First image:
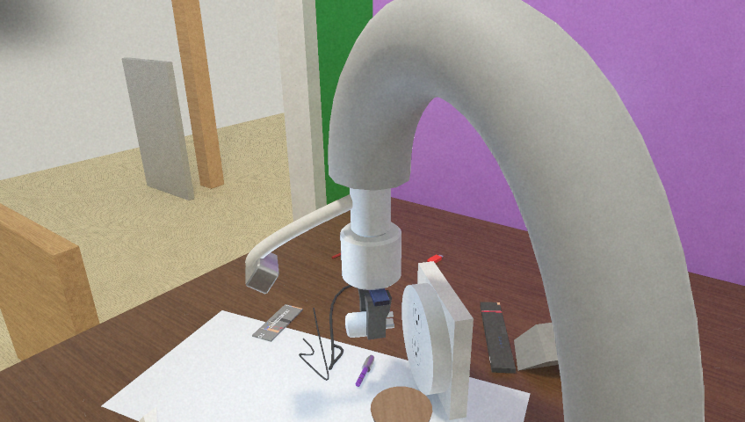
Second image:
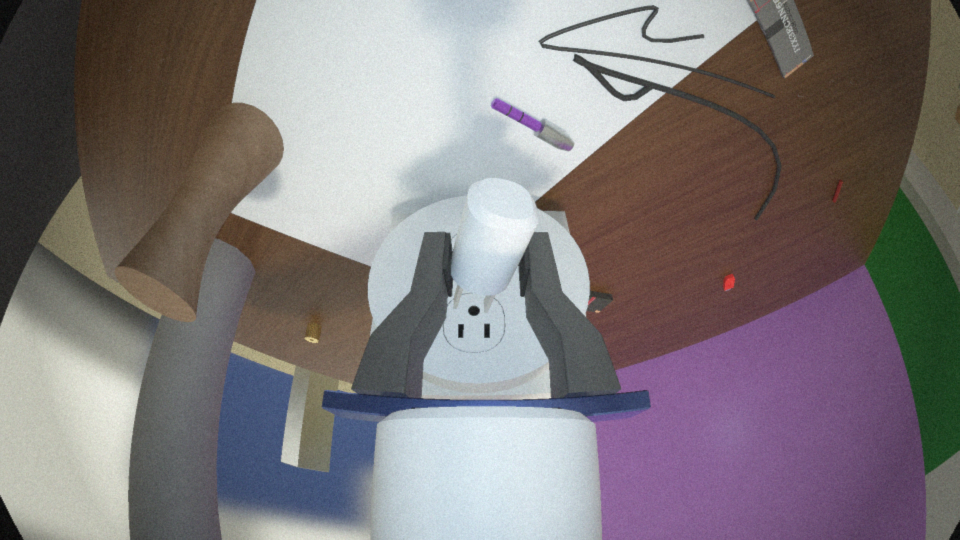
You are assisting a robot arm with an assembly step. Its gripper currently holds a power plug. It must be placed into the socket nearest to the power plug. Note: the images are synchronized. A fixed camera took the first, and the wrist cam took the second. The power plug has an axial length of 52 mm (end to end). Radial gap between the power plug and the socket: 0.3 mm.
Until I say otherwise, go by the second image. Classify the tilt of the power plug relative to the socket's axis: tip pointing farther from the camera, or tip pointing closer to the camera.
Closer

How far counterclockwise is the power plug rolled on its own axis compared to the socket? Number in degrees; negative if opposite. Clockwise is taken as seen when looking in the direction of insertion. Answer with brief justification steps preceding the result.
Across its tip, its midline runs from (453, 292) to (486, 297)
Matched to the socket, that would run from (453, 293) to (486, 297)
So it's rolled about 1° clockwise
Answer: -1

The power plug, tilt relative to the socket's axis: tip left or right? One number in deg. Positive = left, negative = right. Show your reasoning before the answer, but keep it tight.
Tip at (470, 295)
50 mm back along its center line: (504, 201)
If it were straight, that would be at (464, 211)
The difference has a component of 41.5 px right
At about 3.24 px/mm, that's 41.5 / 3.24 = 12.8 mm
Its rear end leans asin(12.8 / 50) = 15° that way, so its tip points left
Answer: +15
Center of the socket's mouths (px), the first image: (416, 318)
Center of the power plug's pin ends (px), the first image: (393, 321)
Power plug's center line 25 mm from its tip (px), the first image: (371, 323)
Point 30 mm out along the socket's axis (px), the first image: (390, 321)
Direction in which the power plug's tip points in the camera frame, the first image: [0.99, -0.11, -0.08]
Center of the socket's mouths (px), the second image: (473, 321)
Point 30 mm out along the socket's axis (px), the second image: (471, 289)
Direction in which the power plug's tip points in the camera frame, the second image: [-0.25, 0.64, 0.72]
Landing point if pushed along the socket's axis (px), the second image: (472, 322)
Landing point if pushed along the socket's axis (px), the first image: (417, 318)

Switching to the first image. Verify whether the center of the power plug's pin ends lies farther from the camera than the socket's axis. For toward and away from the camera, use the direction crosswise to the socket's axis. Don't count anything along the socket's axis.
No
